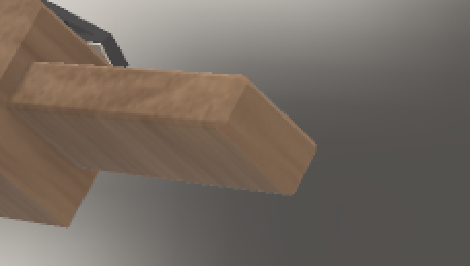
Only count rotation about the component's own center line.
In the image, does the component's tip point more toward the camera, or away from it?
toward

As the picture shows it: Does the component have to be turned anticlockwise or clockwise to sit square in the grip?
clockwise
